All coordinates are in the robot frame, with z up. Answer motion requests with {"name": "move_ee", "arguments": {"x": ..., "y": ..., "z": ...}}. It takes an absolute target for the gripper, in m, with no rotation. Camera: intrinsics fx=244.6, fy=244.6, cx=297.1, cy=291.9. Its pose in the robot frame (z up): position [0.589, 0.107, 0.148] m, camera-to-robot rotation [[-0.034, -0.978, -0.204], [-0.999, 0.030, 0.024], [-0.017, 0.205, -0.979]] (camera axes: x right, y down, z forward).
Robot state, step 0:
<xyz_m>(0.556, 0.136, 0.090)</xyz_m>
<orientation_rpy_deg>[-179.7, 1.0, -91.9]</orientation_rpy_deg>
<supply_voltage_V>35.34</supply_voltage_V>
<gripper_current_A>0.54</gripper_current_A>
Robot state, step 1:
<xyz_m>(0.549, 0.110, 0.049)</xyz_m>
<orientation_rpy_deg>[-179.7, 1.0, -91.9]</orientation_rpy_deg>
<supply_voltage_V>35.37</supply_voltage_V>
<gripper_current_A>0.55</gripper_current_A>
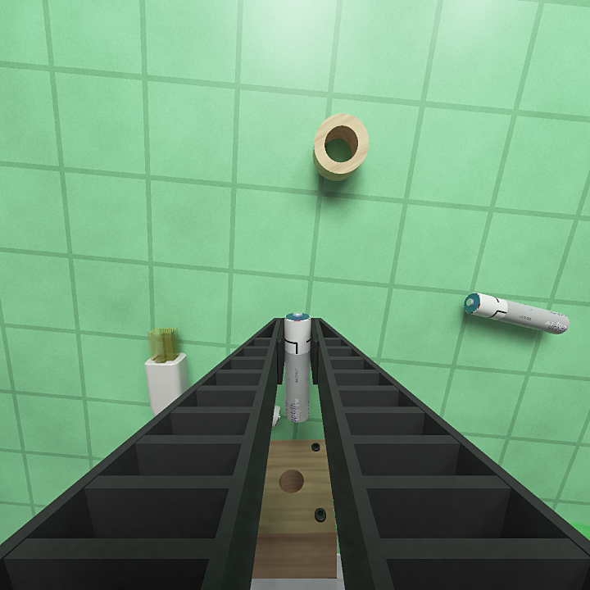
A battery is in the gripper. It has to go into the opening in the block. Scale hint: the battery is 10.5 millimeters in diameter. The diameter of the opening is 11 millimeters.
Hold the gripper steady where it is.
{"name": "move_ee", "arguments": {"x": 0.549, "y": 0.110, "z": 0.049}}
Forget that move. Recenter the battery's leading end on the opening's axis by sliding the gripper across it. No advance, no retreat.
{"name": "move_ee", "arguments": {"x": 0.549, "y": 0.114, "z": 0.052}}
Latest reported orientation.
[-179.7, 1.0, -91.9]
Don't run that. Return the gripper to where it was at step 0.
{"name": "move_ee", "arguments": {"x": 0.556, "y": 0.136, "z": 0.090}}
